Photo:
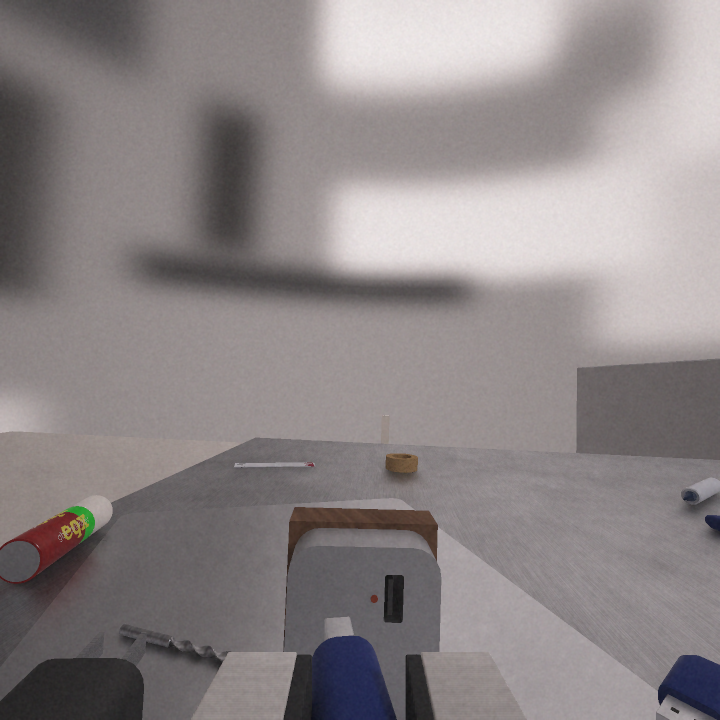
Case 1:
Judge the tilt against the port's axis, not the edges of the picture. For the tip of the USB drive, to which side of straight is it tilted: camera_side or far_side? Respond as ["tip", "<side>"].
["tip", "far_side"]

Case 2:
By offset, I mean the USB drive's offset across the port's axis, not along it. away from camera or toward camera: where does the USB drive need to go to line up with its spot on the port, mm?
away from camera, 15 mm

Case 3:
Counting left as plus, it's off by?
13 mm

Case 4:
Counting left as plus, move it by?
-13 mm

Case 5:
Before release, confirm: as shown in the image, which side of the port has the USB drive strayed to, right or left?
Left

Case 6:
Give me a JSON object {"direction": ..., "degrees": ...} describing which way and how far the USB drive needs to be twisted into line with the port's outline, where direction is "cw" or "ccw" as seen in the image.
{"direction": "cw", "degrees": 2}

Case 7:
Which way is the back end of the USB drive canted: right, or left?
It's canted right.

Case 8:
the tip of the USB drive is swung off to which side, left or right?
left

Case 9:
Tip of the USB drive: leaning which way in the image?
Left
